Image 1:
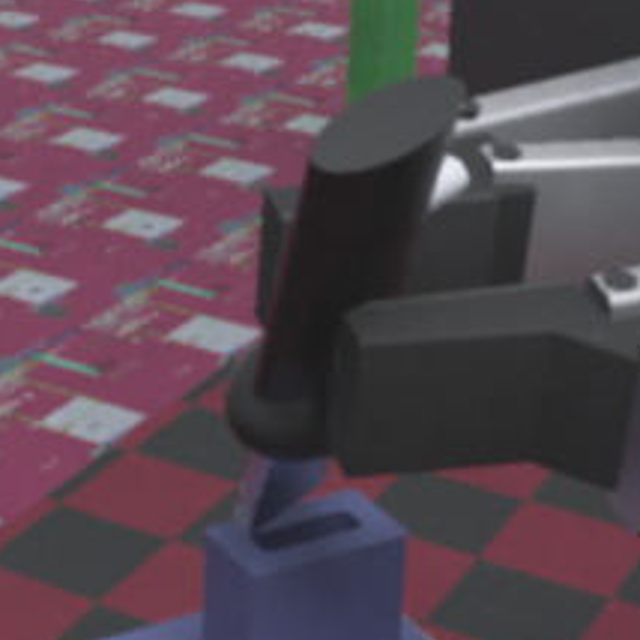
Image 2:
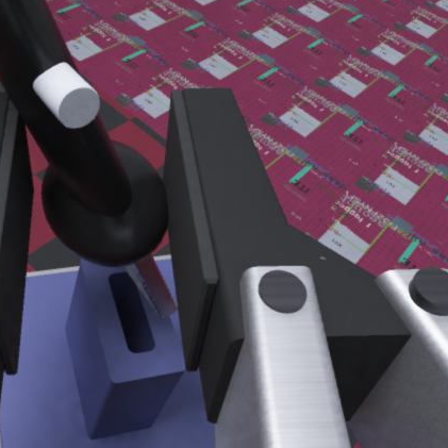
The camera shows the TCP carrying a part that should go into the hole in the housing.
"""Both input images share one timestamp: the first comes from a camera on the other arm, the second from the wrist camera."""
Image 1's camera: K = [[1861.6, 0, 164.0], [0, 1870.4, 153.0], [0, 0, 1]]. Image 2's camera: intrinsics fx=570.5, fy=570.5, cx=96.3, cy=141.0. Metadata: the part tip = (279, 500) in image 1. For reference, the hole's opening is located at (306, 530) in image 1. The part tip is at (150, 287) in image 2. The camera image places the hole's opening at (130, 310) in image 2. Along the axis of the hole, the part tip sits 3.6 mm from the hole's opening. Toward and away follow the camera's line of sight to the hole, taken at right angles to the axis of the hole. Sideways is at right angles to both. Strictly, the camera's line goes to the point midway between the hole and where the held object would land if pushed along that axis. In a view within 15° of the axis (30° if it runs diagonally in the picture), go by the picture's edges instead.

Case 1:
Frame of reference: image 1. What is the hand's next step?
Tilt the part's tail end 8° to the left and 27° away from the viewer, pivoting on its leading end. Twist it 14° clockwise, as seen from its tail end. Move the part 4 mm to the right and 2 mm toward the viewer. Then guide it straight in.
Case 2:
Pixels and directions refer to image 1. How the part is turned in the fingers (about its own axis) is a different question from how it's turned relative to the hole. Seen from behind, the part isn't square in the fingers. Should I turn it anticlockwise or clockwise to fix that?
clockwise
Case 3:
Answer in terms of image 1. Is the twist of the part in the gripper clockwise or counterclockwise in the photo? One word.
counterclockwise
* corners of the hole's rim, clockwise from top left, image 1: (245, 536), (345, 508), (366, 525), (265, 553)
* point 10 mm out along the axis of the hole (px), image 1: (309, 470)
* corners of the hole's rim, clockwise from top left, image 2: (106, 274), (131, 270), (157, 349), (129, 354)
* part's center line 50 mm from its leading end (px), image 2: (54, 106)
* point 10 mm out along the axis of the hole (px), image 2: (141, 283)
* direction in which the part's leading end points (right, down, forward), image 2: [0.34, 0.69, 0.64]
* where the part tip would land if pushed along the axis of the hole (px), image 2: (146, 297)
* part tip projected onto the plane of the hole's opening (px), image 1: (278, 521)
